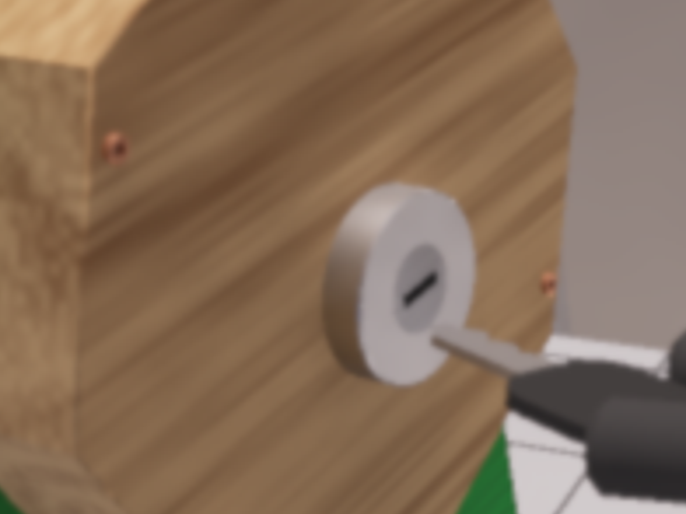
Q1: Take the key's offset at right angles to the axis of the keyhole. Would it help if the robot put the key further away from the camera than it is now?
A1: Yes
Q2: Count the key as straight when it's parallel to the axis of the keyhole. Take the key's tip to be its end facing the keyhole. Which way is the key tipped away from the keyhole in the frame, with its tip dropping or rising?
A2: rising
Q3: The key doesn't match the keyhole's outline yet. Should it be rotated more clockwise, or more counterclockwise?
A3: It should be rotated more counterclockwise.
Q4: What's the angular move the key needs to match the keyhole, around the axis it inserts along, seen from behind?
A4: 17 degrees counterclockwise
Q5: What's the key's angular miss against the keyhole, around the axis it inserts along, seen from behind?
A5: 17 degrees clockwise
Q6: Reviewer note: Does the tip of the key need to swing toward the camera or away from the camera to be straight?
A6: The tip needs to swing 10° toward the camera.
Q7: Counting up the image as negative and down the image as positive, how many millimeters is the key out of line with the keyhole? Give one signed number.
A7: +6 mm
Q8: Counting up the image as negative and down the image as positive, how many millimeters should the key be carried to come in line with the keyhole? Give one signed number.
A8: -6 mm
